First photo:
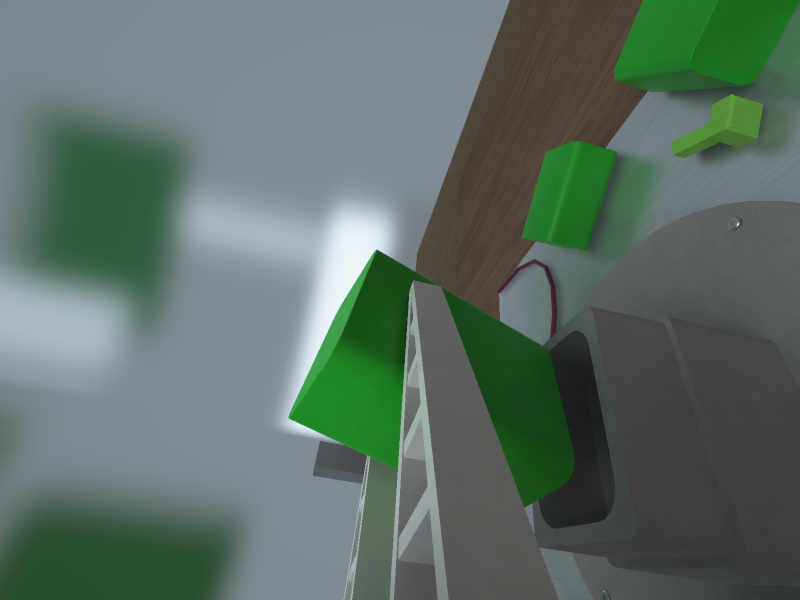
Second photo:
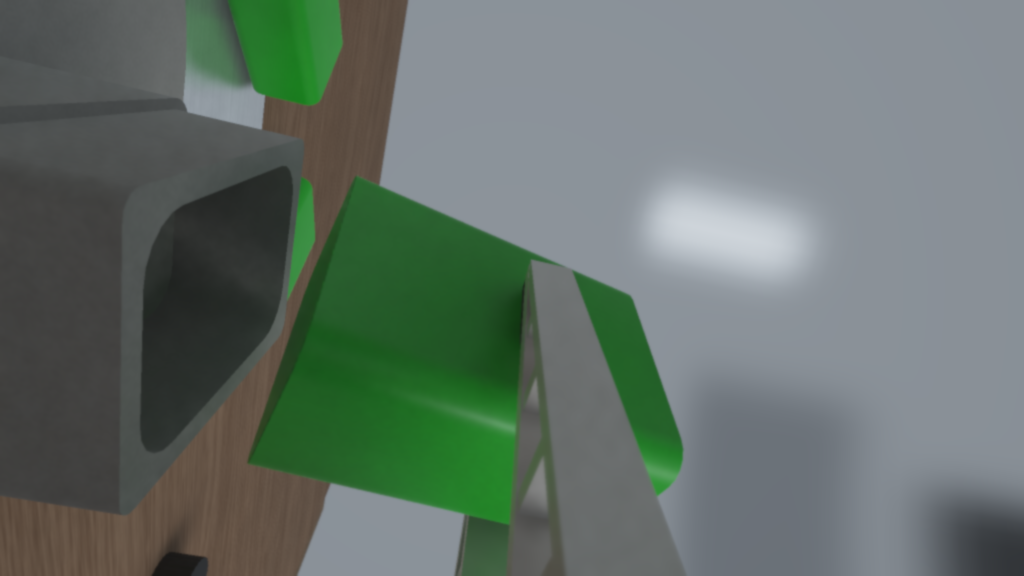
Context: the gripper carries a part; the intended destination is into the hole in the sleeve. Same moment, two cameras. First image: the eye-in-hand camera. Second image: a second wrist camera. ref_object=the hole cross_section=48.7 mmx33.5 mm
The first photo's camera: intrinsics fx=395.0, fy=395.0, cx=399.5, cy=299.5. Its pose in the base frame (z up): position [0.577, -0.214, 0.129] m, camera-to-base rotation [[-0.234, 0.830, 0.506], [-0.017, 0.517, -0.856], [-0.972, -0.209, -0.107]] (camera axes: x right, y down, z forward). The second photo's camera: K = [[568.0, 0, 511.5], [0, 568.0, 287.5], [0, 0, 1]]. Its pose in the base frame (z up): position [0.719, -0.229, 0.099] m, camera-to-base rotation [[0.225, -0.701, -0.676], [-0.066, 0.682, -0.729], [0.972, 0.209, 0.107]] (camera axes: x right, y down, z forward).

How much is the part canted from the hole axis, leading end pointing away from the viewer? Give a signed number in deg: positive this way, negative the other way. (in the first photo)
9
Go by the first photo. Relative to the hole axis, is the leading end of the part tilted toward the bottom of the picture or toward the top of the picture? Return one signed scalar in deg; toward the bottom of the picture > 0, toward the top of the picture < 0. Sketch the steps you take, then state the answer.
Leading end at (523, 424)
50 mm back along its center line: (361, 339)
If it were straight, that would be at (341, 390)
The difference has a component of 52.8 px toward the top of the picture
At about 4.01 px/mm, that's 52.8 / 4.01 = 13.2 mm
Its back end leans asin(13.2 / 50) = 15° that way, so its leading end points toward the bottom of the picture
=> 15
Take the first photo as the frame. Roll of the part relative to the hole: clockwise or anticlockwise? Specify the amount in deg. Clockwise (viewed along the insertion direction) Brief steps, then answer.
Across its leading end, its midline runs from (490, 448) to (560, 396)
Matched to the hole, that would run from (491, 435) to (561, 411)
So it's rolled about 18° anticlockwise
=> anticlockwise, 18°
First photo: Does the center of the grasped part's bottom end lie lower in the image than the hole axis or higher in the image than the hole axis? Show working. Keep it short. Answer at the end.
Leading end at (523, 424), hole at (562, 425)
Gap along the axis ≈ 11.6 mm
Pushed straight in, it lands at (562, 431)
Its miss has a component of 6.5 px toward the bottom of the picture
Scale that way ≈ 3.76 px/mm
Offset = 6.5 / 3.76 = 1.7 mm
=> lower
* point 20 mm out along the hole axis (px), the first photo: (494, 412)
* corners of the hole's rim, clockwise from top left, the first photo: (527, 369), (584, 320), (622, 518), (541, 531)
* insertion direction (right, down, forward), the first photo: [0.97, 0.21, 0.11]
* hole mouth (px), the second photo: (233, 288)
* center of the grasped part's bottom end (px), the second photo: (306, 304)
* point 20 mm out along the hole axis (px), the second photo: (363, 314)
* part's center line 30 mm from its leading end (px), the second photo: (480, 363)
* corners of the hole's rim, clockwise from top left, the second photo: (144, 220), (296, 159), (278, 322), (138, 479)
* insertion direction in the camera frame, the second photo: [-0.97, -0.21, -0.11]
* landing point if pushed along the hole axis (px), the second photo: (229, 288)
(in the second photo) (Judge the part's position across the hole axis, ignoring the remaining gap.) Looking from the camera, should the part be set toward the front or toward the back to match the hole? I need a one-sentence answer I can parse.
It should be set toward the back.
